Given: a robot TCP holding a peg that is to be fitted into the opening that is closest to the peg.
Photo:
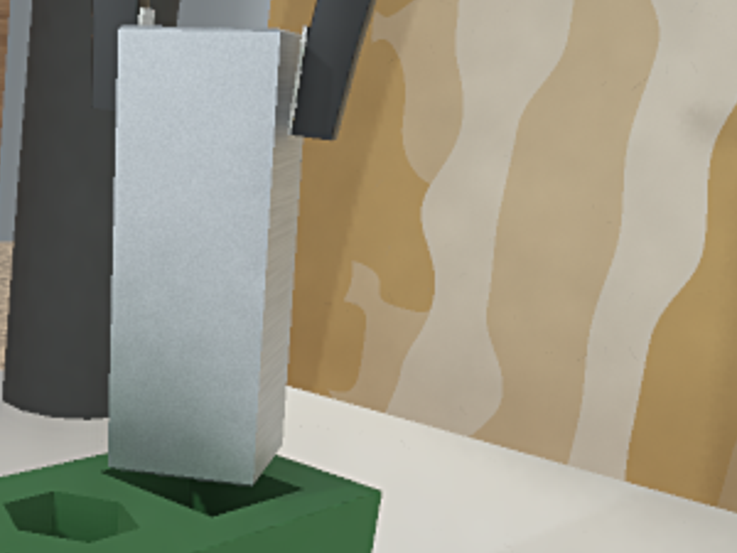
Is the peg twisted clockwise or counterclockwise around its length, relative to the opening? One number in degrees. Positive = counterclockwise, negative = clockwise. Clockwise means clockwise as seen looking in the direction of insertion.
+25.3
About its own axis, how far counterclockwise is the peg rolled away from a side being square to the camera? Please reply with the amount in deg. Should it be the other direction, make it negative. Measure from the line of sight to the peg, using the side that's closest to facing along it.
-14.1
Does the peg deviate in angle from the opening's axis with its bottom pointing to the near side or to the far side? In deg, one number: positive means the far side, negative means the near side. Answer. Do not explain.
-0.3
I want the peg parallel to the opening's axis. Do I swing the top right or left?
Right
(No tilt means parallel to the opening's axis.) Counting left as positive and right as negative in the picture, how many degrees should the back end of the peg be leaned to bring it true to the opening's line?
-4.0°
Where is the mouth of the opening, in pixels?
(202, 480)
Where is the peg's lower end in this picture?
(198, 457)
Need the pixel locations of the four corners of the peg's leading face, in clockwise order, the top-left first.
(111, 468), (152, 432), (279, 447), (250, 486)
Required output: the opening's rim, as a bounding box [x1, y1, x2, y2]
[98, 449, 304, 517]
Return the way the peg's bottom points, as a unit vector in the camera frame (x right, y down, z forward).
[-0.03, 0.96, 0.28]
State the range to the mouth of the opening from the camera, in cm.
32.2 cm
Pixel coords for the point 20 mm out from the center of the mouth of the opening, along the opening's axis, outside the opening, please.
(211, 406)
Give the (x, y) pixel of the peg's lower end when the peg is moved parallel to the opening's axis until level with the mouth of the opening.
(196, 472)
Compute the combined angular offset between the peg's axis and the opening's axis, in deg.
4.1
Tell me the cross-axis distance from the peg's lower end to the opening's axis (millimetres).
6.3
